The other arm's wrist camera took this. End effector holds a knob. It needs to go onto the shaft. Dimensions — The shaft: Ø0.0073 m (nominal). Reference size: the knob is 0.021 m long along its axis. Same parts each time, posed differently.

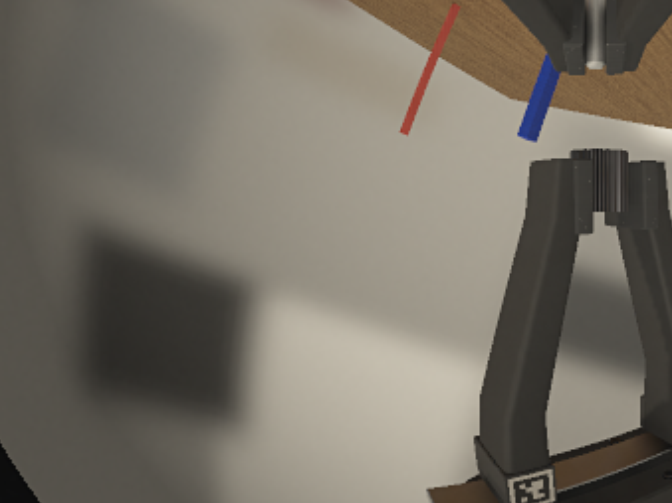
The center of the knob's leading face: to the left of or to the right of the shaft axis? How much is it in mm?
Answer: Right, 1.1 mm

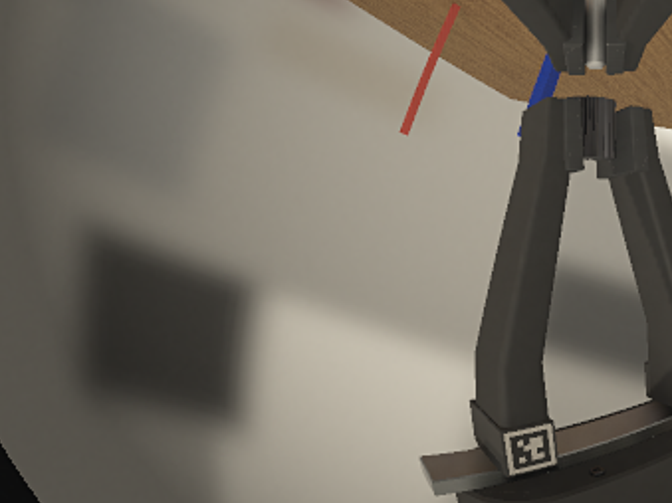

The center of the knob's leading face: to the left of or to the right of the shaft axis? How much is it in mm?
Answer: Left, 2.8 mm

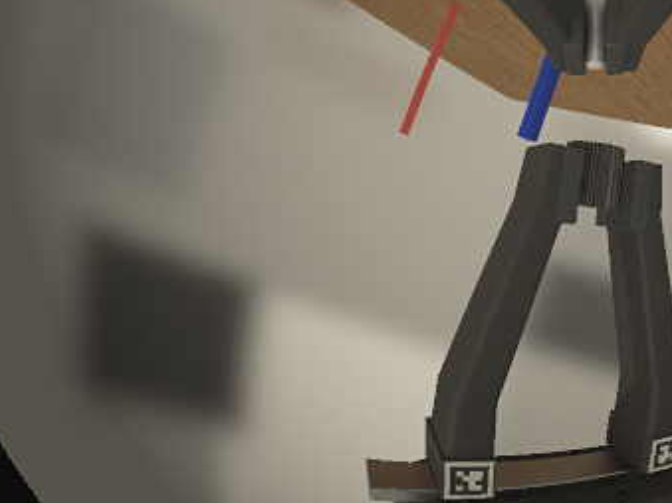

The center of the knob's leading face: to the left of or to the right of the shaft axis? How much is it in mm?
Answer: 0.0 mm

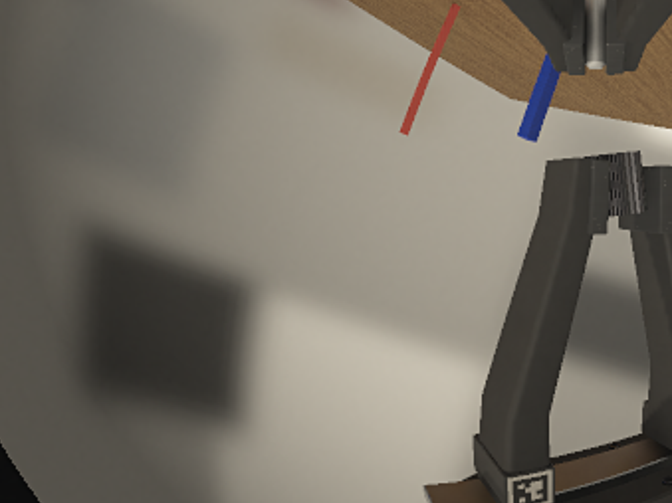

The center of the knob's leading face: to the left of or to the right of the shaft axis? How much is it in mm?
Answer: Right, 5.3 mm

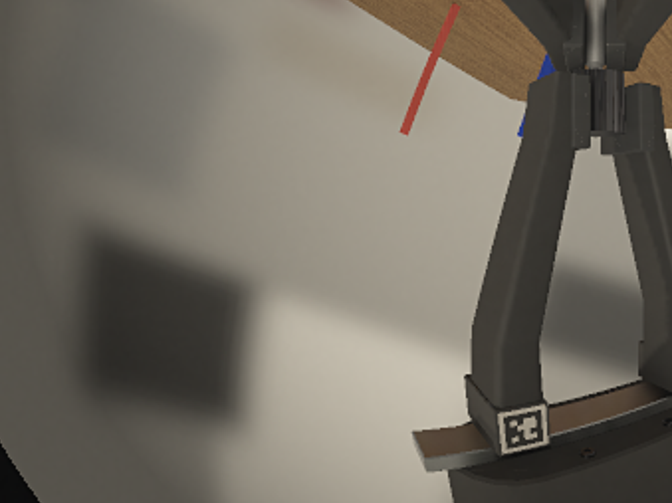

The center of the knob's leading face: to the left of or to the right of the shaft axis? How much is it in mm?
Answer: 0.0 mm

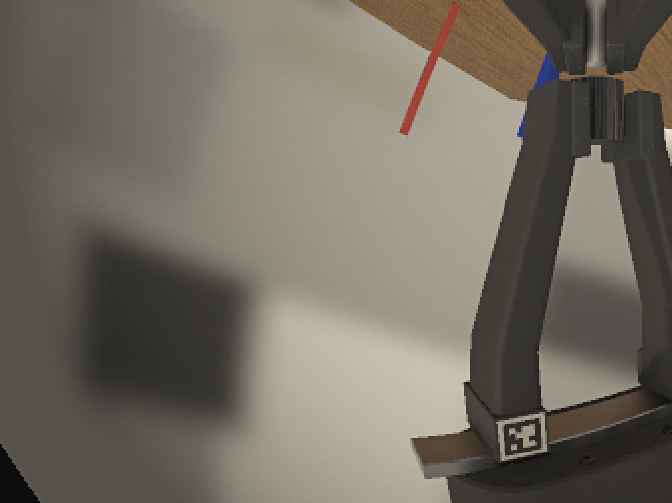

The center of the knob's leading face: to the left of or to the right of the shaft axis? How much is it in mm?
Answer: 0.0 mm

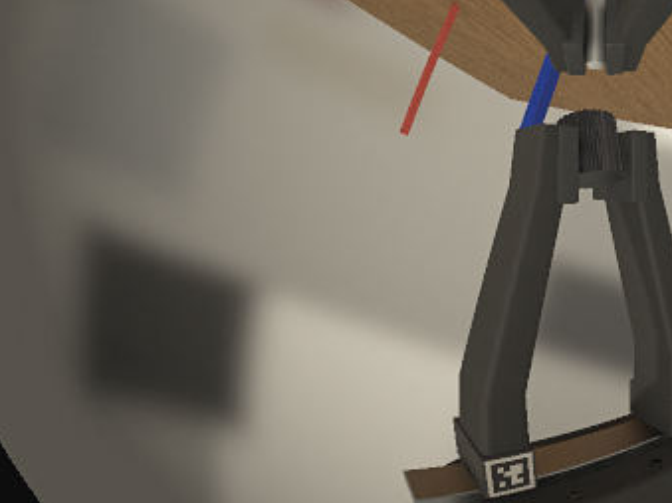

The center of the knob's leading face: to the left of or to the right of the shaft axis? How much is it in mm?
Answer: Left, 3.4 mm

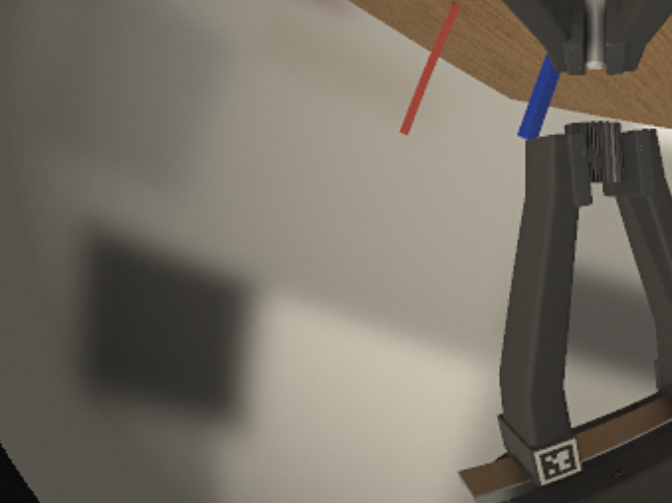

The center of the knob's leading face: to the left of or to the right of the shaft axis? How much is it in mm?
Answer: Left, 1.1 mm
